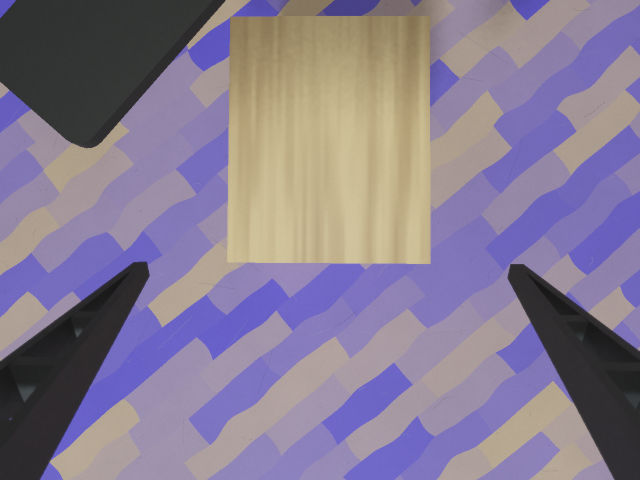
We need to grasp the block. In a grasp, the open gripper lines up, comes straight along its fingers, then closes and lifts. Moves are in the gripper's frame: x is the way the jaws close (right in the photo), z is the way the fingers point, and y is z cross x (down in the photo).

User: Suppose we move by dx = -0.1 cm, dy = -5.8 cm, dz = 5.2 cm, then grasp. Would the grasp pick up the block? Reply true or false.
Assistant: false

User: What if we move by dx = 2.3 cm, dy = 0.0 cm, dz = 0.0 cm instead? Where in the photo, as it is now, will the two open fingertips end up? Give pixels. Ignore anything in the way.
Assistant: [231, 269] and [594, 271]

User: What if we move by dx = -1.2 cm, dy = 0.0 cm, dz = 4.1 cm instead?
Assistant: [153, 208] and [436, 209]

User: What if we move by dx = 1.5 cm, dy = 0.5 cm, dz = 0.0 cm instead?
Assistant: [204, 283] and [560, 286]

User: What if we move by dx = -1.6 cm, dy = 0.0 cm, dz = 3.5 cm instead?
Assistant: [135, 215] and [426, 216]

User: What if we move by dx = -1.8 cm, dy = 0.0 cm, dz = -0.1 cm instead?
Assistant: [83, 269] and [445, 272]

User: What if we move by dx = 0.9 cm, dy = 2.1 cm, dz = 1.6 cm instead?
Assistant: [202, 297] and [508, 299]

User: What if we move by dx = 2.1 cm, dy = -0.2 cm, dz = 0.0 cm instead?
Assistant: [224, 263] and [588, 265]

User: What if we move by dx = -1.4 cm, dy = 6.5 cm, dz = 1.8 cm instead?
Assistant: [156, 389] and [422, 392]
